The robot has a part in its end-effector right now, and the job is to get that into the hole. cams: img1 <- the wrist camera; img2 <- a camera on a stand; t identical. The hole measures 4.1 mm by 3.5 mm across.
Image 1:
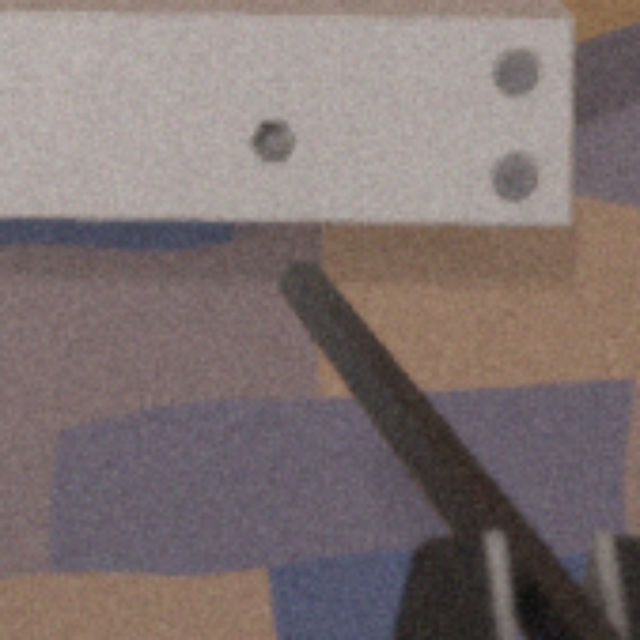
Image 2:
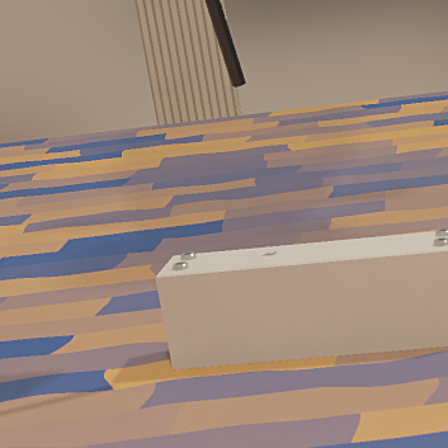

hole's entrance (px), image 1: (275, 143)
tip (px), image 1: (302, 283)
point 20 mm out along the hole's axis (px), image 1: (285, 214)
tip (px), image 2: (239, 85)
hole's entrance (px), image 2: (268, 253)
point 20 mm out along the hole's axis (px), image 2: (256, 174)
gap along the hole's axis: 42.2 mm
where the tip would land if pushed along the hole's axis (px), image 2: (266, 256)
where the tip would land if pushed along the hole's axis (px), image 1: (277, 116)
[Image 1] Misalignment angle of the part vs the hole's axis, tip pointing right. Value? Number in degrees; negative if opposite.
-9
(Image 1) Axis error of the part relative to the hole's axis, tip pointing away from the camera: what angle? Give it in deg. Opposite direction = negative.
5
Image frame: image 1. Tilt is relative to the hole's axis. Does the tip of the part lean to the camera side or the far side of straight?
It leans to the far side, by 5°.
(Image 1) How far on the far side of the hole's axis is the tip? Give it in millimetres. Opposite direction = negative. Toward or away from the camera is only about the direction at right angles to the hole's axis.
-2.3
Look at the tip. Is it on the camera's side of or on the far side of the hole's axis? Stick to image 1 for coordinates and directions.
camera's side
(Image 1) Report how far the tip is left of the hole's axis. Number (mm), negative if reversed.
-0.5
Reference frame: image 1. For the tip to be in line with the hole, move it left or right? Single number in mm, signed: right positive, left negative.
-0.5
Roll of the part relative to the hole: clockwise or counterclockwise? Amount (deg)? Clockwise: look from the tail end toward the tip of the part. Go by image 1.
counterclockwise, 1°
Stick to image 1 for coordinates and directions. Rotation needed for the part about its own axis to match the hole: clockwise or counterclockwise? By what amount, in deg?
clockwise, 1°
